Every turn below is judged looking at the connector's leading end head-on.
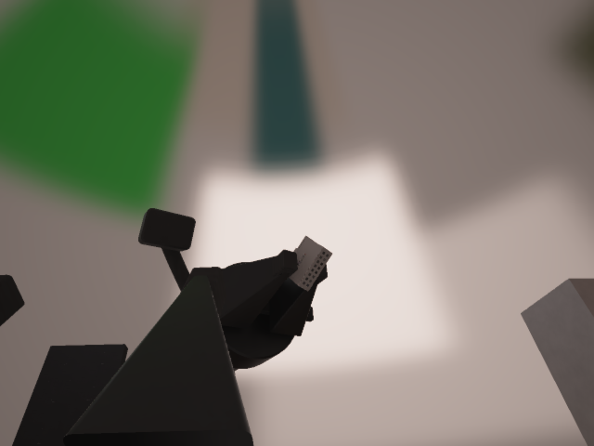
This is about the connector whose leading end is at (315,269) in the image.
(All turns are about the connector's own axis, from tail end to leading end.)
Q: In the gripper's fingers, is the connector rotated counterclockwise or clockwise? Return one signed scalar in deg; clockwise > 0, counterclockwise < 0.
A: 16.1
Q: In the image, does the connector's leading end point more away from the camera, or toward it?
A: toward
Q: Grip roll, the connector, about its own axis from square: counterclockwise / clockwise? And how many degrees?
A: clockwise, 16.1°
